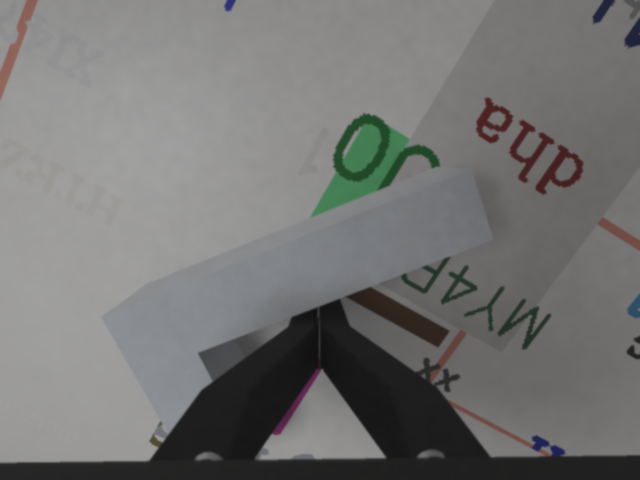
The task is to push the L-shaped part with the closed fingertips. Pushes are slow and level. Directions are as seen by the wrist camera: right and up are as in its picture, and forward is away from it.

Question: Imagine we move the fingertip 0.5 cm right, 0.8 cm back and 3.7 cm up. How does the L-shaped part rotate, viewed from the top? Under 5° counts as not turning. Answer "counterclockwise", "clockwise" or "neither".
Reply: counterclockwise

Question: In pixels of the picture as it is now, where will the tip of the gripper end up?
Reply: [332, 226]

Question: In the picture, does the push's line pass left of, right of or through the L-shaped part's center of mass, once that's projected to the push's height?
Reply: Right of it

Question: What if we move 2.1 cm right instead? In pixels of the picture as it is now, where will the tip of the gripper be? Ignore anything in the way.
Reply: [369, 318]

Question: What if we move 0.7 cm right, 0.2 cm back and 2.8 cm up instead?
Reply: [335, 249]

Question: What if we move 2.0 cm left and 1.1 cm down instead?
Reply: [270, 344]
